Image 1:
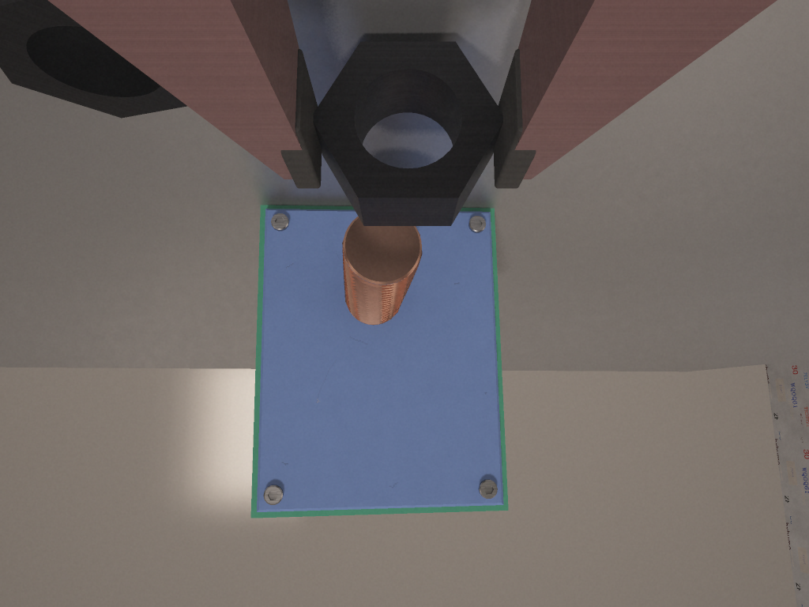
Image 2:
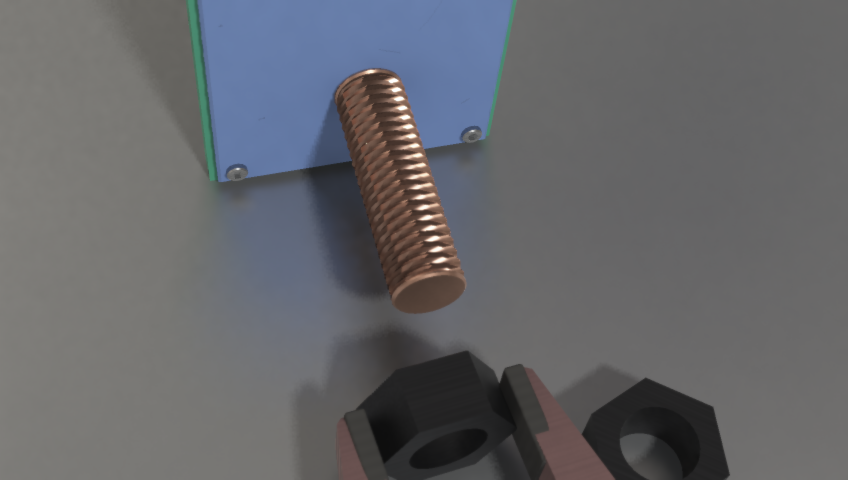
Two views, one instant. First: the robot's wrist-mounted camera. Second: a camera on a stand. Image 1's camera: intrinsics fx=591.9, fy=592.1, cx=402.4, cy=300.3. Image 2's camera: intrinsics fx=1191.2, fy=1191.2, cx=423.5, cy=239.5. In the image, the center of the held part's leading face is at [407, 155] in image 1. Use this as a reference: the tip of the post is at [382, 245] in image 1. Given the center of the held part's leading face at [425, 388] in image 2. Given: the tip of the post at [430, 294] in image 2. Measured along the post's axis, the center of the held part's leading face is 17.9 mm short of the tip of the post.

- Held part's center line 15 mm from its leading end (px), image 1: [408, 122]
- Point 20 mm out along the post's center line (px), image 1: [387, 218]
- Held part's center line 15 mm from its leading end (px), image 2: [445, 442]
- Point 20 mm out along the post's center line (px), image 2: [451, 365]
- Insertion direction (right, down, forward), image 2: [-0.25, -0.83, 0.50]
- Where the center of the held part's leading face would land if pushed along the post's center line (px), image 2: [407, 327]
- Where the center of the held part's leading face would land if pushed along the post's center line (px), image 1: [400, 186]
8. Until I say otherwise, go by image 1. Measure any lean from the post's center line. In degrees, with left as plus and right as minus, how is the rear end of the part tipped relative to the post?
+5°
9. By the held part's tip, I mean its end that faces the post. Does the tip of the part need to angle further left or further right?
Further left
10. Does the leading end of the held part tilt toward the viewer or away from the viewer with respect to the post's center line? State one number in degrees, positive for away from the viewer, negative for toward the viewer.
1
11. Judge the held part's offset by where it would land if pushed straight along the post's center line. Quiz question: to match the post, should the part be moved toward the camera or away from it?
Toward it
